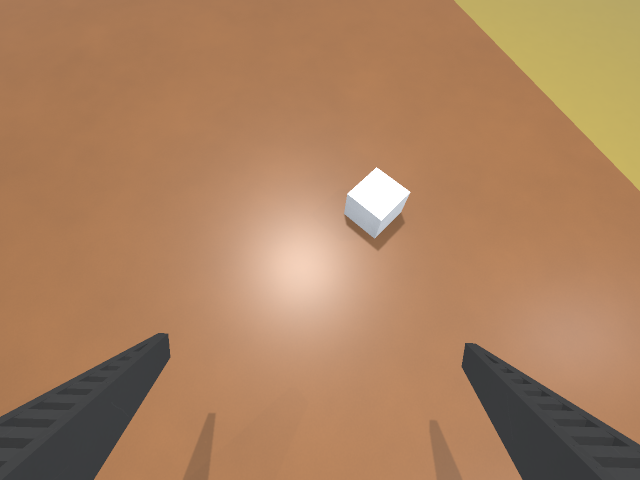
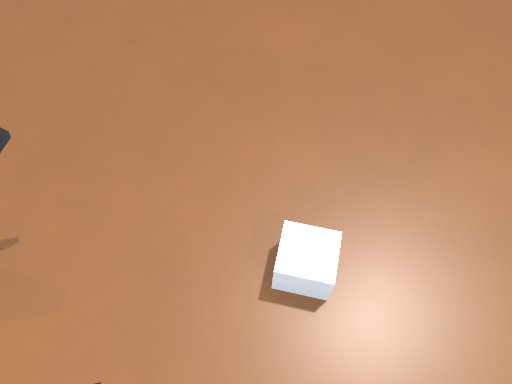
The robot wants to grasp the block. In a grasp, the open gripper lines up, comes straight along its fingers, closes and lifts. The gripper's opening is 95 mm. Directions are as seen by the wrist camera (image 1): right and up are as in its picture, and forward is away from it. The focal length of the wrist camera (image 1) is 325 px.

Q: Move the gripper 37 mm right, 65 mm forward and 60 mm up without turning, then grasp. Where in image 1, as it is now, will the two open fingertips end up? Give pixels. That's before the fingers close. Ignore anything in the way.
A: [297, 189] and [478, 195]

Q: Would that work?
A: No

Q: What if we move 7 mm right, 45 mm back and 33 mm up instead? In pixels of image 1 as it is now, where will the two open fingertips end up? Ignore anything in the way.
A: [97, 247] and [607, 264]
